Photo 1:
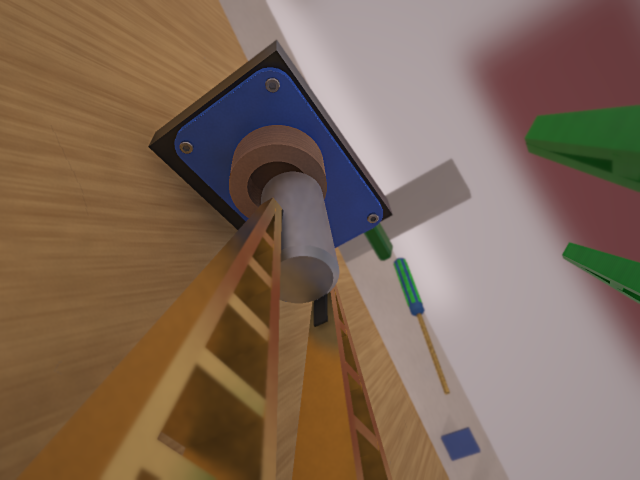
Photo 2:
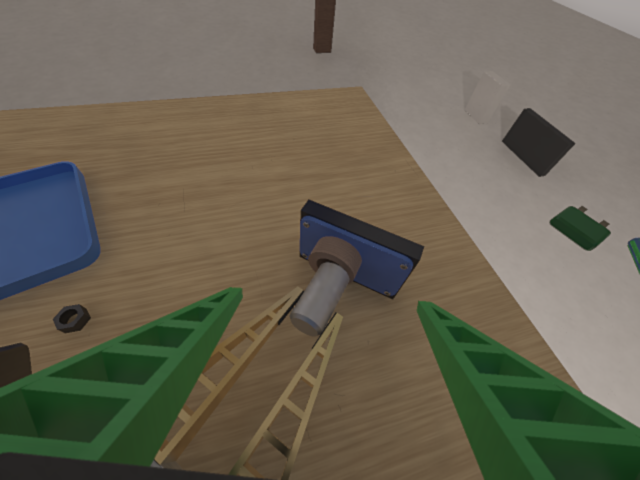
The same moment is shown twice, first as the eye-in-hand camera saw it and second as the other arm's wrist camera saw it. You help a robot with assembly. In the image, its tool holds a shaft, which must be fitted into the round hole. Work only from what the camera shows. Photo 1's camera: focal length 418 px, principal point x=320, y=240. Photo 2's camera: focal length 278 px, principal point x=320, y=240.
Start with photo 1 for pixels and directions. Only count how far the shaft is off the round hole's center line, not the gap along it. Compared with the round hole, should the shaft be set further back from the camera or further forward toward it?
Further forward
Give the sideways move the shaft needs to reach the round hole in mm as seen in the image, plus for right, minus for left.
-4.7 mm
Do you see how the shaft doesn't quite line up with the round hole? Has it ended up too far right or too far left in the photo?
It's ended up too far right.
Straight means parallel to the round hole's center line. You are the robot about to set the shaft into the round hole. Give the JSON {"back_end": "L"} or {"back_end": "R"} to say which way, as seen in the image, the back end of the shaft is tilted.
{"back_end": "R"}
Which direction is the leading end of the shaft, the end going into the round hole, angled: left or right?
left
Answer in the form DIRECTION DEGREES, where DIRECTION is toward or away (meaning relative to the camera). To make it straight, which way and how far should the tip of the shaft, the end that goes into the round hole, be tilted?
toward 3.0
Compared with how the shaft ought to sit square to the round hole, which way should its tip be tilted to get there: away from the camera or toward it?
Toward it
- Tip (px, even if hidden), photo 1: x=291, y=196
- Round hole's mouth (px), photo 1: x=278, y=188
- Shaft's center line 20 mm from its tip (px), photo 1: x=295, y=229
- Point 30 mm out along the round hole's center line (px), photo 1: x=278, y=244
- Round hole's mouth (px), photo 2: x=330, y=269
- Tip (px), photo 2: x=335, y=271
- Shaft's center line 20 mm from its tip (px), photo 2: x=322, y=295
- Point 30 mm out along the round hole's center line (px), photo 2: x=310, y=305
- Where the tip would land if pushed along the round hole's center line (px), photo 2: x=336, y=269
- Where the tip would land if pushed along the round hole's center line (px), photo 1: x=291, y=193
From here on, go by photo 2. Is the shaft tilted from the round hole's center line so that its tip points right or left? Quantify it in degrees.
1.7° right
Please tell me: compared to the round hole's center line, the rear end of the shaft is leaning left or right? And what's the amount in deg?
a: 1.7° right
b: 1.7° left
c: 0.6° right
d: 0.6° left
b
